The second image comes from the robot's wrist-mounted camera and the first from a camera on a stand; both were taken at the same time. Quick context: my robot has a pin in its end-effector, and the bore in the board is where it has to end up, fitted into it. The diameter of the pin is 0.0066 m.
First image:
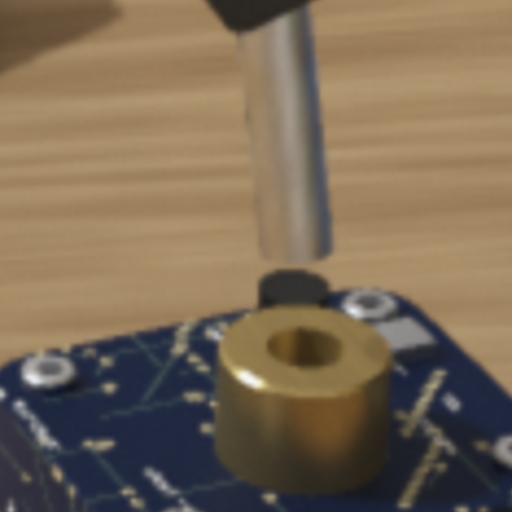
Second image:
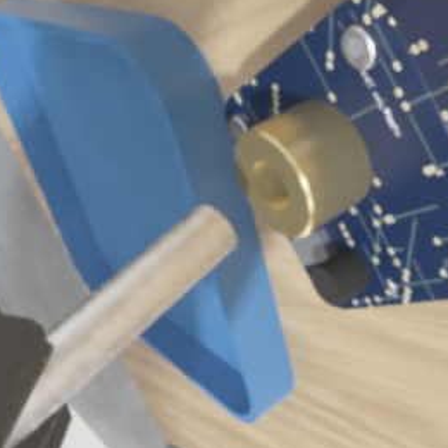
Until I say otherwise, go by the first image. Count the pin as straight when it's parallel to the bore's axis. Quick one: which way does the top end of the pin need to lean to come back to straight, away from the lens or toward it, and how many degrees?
Toward the lens, 6°
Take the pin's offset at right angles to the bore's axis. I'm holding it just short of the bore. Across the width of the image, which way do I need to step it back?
To the right.
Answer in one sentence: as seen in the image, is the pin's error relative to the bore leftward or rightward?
Its error is leftward.
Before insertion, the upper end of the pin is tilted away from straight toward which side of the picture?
Left
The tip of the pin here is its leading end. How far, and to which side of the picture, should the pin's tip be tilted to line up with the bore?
8° to the left
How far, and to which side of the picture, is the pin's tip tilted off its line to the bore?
8° to the right
